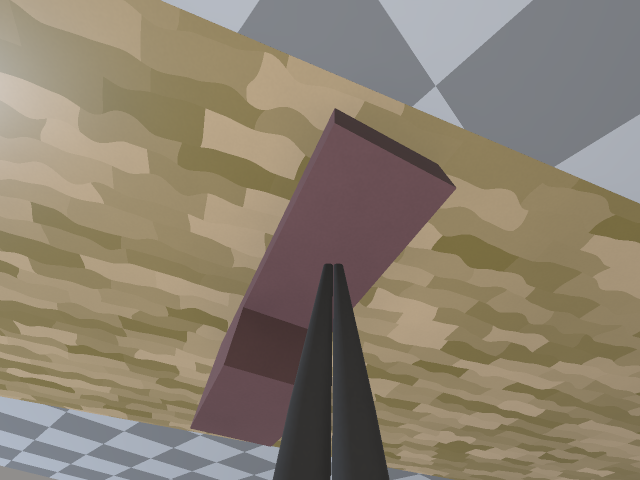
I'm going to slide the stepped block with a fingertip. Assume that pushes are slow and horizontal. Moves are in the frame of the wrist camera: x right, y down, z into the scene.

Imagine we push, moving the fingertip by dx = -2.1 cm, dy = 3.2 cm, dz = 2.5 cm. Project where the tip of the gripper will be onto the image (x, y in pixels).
(271, 355)

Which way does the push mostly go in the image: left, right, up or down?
down

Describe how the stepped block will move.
It slides along with almost no turn.
